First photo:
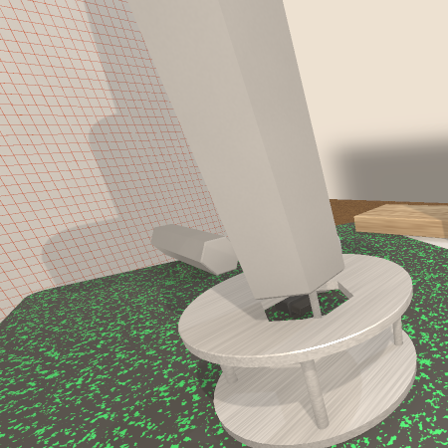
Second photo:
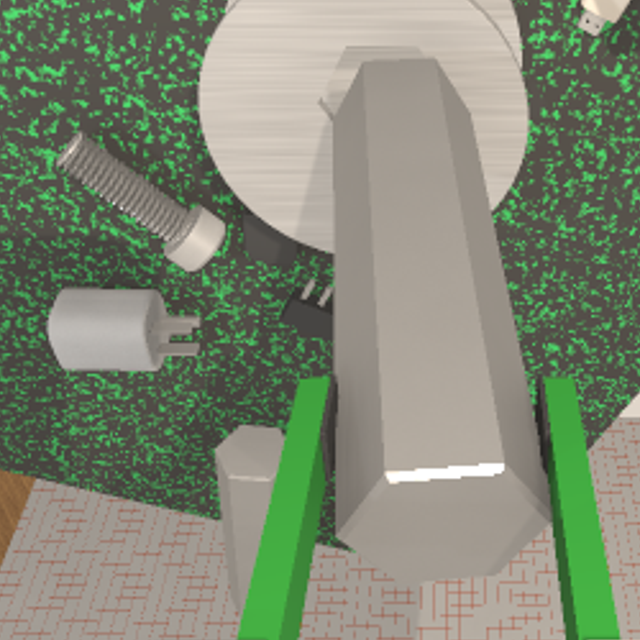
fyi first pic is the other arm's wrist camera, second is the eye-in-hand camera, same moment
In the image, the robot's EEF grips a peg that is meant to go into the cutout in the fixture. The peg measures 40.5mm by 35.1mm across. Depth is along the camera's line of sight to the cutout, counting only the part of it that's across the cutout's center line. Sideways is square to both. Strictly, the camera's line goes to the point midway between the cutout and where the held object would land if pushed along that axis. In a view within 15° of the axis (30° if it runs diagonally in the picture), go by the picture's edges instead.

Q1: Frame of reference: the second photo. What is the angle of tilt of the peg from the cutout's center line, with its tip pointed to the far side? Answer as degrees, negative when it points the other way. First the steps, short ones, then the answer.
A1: Tip at (401, 114)
50 mm back along its center line: (412, 214)
If it were straight, that would be at (393, 215)
The difference has a component of 2.3 px to the near side
At about 3.21 px/mm, that's 2.3 / 3.21 = 0.7 mm
Its rear end leans asin(0.7 / 50) = 1° that way, so its tip points to the far side
=> +1

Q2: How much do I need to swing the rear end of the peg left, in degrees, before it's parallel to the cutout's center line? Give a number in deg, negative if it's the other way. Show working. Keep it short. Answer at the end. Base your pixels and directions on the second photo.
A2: Tip at (401, 114)
50 mm back along its center line: (412, 214)
If it were straight, that would be at (393, 215)
The difference has a component of 18.8 px right
At about 3.9 px/mm, that's 18.8 / 3.9 = 4.8 mm
Its rear end leans asin(4.8 / 50) = 6° that way, so its tip points left
=> +6

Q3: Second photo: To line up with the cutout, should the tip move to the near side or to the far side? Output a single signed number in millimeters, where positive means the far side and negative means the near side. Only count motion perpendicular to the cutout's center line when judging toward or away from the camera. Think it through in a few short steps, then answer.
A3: The second photo: tip at (401, 114), cutout at (385, 102)
The first photo: tip at (296, 276), cutout at (307, 298)
Let g be the gap along the axis, d the offset away from the second photo's camera, and s the offset to the right in the second photo
s ≈ 5.1 mm
In the second photo it looks 2.6 mm out along the axis: 0.49 g + 0.87 d - 0.02 s = 2.6
In the first photo it looks 10.0 mm out along the axis: 0.91 g + 0.35 d - 0.22 s = 10.0
Solving: g = 14.1 mm, d = -4.8 mm
=> +4.8

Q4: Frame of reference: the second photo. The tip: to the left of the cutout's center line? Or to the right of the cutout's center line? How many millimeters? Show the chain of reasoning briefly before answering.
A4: Tip at (401, 114), cutout at (385, 102)
Gap along the axis ≈ 13.9 mm
Pushed straight in, it lands at (403, 90)
Its miss has a component of 16.8 px right
Scale that way ≈ 3.27 px/mm
Offset = 16.8 / 3.27 = 5.1 mm
=> 5.1 mm right
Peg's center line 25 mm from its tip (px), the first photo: (276, 215)
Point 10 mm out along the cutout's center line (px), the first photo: (302, 278)
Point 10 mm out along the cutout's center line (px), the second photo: (384, 119)
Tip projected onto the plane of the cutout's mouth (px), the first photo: (303, 306)

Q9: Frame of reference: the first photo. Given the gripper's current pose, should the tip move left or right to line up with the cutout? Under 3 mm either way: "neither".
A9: neither

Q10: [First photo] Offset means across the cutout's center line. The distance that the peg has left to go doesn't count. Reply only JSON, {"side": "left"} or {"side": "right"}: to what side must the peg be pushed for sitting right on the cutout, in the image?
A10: {"side": "right"}

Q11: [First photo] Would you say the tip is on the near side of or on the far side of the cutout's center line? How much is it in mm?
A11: 6.7 mm to the near side

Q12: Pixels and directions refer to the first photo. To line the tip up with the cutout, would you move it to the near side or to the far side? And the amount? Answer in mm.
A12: 6.7 mm to the far side

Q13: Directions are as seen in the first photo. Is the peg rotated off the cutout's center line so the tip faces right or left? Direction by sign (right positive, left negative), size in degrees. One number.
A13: +4
